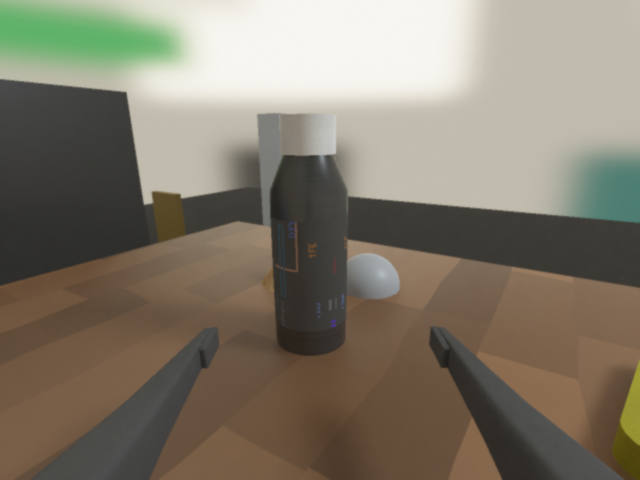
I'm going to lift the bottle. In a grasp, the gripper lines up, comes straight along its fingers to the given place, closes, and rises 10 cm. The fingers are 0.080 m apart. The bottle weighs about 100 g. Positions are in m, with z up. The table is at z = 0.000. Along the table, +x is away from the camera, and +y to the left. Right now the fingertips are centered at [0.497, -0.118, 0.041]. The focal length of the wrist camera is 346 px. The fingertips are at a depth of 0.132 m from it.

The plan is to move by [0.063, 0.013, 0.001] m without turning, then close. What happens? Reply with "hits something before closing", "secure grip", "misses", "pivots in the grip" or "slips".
secure grip

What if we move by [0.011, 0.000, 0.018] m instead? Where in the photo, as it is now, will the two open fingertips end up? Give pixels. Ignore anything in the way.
[222, 281] and [424, 280]

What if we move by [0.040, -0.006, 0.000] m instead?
[254, 290] and [416, 290]
